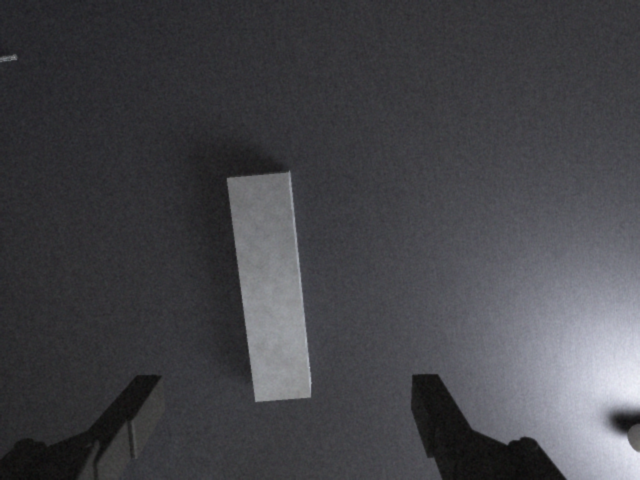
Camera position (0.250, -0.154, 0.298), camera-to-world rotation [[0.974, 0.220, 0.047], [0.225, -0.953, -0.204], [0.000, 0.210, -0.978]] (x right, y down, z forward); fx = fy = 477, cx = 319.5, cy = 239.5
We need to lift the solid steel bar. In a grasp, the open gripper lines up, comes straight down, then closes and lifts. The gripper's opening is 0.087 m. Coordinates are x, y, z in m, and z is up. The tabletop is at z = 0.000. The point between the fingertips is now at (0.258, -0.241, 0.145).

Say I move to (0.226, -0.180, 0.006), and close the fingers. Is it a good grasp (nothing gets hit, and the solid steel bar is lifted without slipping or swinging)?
No.

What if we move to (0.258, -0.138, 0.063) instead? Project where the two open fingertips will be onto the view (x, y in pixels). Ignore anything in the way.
(253, 109) and (436, 108)

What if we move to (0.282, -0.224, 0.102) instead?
(255, 316) and (455, 316)

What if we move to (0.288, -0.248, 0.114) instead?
(254, 381) and (461, 381)

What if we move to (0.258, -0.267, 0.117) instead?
(175, 412) and (383, 412)

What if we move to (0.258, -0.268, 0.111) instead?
(179, 406) and (380, 405)

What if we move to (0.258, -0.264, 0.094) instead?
(191, 378) and (378, 377)
